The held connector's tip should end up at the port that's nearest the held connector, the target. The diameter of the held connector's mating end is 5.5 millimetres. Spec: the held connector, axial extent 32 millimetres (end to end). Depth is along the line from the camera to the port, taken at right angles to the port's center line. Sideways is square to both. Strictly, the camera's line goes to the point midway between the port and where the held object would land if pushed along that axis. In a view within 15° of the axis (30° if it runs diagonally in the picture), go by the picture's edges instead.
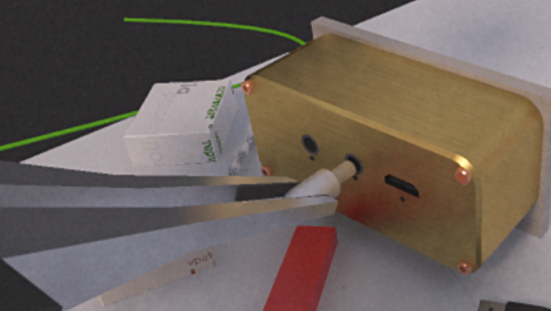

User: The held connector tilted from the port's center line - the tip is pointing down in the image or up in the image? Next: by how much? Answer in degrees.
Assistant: down, 2°

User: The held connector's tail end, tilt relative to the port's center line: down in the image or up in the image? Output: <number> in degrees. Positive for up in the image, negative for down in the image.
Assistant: 2

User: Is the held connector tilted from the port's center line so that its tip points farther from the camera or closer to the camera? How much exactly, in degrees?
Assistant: farther, 2°
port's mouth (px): (353, 164)
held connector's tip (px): (351, 166)
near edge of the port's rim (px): (357, 160)
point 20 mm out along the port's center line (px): (312, 196)
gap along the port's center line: 1.5 mm
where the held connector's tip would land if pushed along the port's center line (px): (354, 164)
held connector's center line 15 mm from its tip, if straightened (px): (320, 190)
